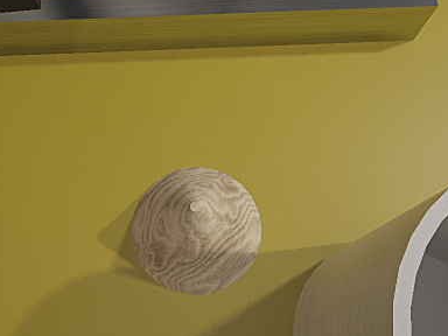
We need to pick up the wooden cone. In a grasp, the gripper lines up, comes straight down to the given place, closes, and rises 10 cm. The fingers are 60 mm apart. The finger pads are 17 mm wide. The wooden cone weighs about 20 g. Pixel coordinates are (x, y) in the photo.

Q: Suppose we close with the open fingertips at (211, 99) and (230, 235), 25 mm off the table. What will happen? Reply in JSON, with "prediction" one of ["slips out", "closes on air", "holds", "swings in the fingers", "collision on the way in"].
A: {"prediction": "slips out"}
